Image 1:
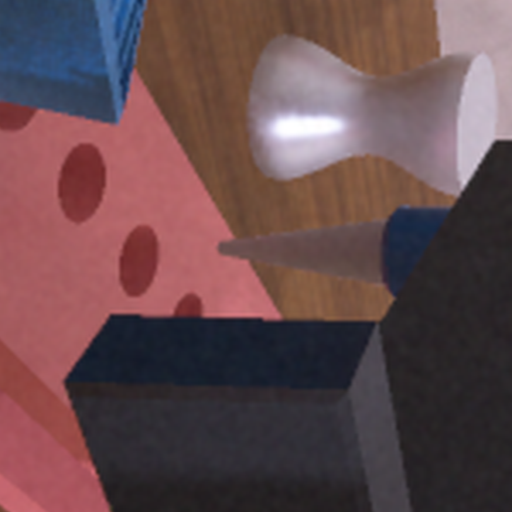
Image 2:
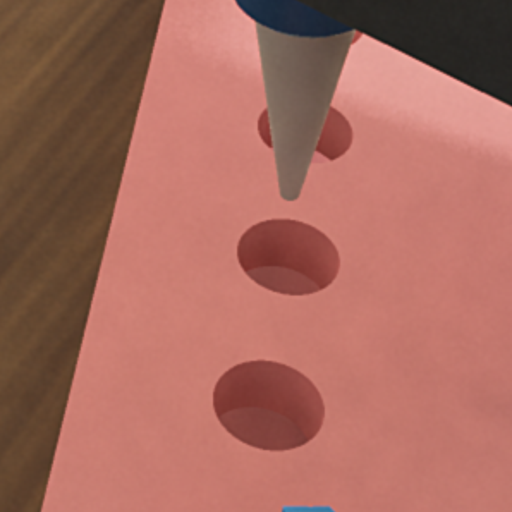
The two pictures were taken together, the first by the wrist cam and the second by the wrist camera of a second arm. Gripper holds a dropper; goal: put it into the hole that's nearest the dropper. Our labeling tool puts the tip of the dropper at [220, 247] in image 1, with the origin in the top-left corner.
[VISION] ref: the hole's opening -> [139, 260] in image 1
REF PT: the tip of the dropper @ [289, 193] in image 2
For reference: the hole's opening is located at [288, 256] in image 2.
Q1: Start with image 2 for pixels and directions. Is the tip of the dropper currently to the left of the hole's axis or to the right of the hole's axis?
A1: Left
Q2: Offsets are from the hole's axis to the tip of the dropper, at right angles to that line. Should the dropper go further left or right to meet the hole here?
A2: right
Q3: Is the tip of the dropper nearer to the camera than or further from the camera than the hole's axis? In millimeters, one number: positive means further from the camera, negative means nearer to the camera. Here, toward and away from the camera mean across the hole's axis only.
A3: -3.0
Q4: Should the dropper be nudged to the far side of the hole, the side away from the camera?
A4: Yes
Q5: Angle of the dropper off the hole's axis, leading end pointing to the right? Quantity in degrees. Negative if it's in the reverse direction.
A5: 5
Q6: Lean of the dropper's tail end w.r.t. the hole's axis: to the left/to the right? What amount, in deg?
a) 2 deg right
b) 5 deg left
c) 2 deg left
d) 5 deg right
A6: b
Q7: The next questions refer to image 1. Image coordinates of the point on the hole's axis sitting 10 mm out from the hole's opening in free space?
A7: [221, 269]
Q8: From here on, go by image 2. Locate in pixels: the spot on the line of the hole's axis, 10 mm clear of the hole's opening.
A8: [306, 173]
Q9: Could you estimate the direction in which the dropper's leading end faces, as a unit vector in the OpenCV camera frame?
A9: [0.08, 0.74, 0.67]
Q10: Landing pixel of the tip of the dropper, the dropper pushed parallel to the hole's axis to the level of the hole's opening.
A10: [271, 279]
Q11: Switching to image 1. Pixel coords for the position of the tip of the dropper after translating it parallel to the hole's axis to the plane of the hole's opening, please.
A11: [133, 239]
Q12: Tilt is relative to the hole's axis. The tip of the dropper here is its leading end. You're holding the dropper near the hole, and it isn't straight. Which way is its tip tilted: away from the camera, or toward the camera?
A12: toward
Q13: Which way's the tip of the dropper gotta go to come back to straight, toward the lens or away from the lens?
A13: Away
